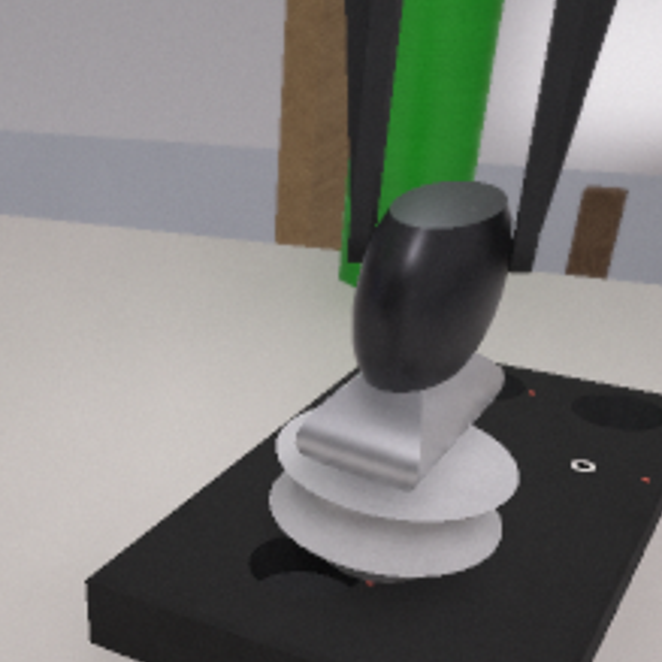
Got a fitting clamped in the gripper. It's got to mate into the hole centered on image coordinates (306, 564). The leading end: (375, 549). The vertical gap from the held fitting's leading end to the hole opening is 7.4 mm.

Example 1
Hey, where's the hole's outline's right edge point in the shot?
(364, 569)
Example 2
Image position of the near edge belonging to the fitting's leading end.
(373, 581)
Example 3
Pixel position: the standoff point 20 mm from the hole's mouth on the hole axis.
(311, 498)
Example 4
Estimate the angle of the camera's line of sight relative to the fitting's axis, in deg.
57
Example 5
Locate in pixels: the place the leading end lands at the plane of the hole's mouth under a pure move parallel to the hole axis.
(372, 573)
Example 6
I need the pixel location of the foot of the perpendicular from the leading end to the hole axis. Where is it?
(308, 540)
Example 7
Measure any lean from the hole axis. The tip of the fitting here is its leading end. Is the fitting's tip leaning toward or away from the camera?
It's leaning away from the camera.
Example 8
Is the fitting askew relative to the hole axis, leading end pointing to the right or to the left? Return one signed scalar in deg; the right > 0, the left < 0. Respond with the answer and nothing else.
-4
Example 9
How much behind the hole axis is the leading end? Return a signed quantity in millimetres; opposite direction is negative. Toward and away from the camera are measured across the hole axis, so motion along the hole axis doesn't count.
-1.5
